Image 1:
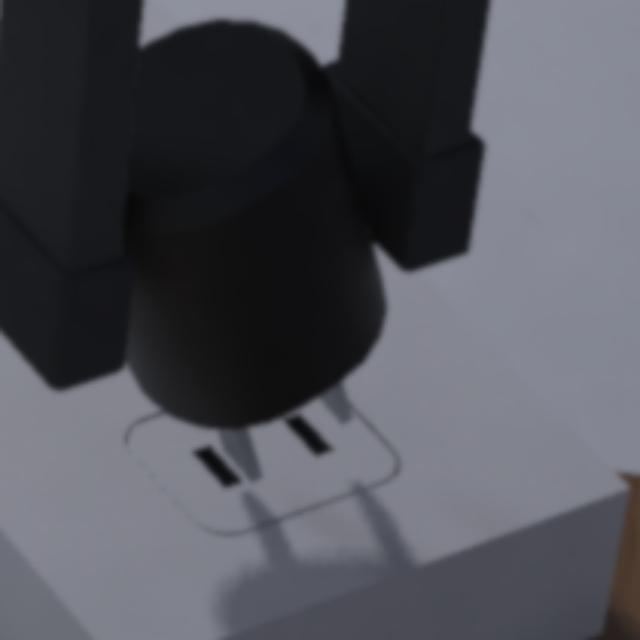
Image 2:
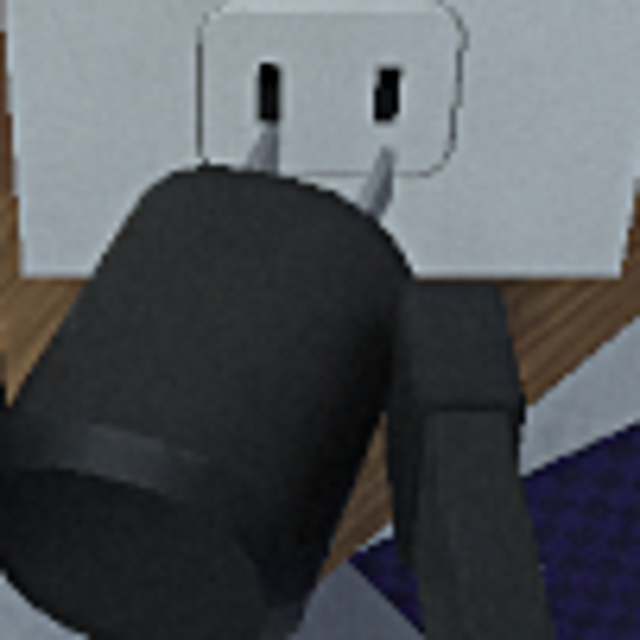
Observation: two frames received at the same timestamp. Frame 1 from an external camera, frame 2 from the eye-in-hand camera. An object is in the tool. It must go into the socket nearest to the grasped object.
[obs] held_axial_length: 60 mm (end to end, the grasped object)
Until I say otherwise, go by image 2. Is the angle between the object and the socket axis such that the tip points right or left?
Right
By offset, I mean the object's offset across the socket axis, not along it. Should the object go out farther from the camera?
No
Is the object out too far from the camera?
Yes
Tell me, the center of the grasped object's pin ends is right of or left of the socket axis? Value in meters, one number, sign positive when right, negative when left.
-0.001
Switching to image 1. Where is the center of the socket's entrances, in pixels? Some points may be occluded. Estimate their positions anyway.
[263, 450]
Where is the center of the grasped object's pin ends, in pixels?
[288, 436]
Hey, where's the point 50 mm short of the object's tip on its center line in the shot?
[208, 166]
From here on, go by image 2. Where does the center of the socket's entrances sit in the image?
[328, 94]
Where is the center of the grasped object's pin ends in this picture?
[330, 157]
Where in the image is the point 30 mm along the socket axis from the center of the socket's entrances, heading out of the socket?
[348, 266]
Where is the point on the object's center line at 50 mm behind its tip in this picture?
[164, 485]
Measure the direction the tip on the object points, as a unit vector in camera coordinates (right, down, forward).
[0.34, -0.60, 0.73]
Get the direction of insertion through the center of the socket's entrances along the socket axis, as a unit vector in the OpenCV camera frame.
[0.00, -0.61, 0.80]
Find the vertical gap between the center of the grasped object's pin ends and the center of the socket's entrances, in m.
0.006 m
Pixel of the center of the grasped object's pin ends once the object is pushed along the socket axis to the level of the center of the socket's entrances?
[327, 128]
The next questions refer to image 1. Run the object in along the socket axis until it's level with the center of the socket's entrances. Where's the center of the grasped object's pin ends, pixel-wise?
[284, 473]
